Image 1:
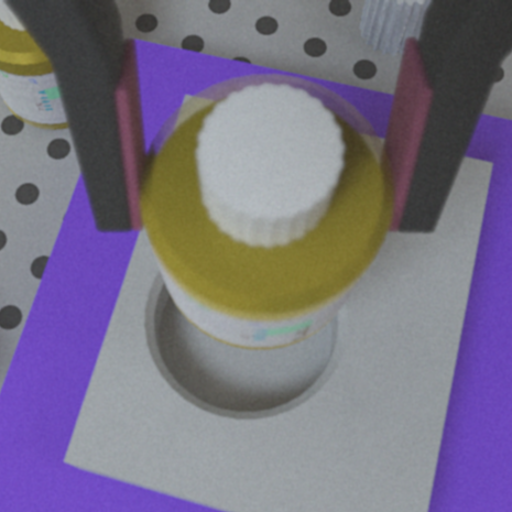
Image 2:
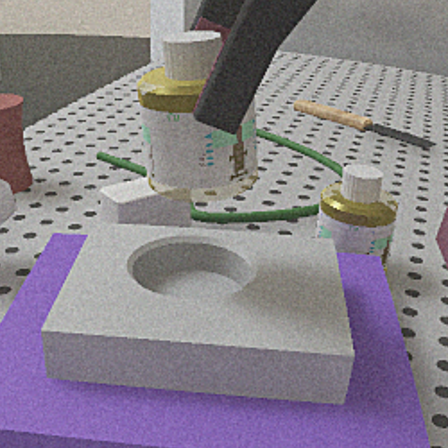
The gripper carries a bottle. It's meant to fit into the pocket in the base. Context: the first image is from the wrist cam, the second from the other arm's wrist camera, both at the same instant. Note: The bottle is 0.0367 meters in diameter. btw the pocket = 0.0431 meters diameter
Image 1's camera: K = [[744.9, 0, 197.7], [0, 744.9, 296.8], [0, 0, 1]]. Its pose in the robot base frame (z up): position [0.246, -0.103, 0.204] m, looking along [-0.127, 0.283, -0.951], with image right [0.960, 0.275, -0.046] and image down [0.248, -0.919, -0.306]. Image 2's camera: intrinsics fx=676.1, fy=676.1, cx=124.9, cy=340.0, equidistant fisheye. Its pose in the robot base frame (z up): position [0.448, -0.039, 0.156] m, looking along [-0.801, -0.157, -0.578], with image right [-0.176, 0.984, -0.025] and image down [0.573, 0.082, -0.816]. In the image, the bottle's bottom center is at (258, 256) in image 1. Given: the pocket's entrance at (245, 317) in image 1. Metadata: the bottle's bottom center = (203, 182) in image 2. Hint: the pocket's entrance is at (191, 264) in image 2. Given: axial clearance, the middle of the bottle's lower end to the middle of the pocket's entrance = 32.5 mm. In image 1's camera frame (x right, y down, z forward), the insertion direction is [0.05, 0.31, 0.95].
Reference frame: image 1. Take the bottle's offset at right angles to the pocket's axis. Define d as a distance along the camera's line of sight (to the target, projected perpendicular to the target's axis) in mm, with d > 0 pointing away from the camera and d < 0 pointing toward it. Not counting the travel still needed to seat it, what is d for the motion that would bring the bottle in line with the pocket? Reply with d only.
-3
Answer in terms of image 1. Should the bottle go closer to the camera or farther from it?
Closer
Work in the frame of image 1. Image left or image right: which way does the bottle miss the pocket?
Image right
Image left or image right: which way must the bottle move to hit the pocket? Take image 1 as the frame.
Image left
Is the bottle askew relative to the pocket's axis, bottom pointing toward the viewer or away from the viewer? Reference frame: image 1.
away
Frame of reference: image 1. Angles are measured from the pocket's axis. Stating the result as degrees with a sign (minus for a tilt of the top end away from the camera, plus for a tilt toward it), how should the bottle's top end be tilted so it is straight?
-5°
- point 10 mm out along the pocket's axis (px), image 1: (246, 305)
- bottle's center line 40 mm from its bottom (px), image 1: (266, 178)
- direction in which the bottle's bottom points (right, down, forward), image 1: [0.05, 0.22, 0.98]
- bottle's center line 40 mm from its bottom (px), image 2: (193, 66)
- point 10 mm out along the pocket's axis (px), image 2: (192, 239)
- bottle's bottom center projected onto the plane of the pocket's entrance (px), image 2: (200, 266)
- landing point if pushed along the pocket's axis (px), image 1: (254, 306)
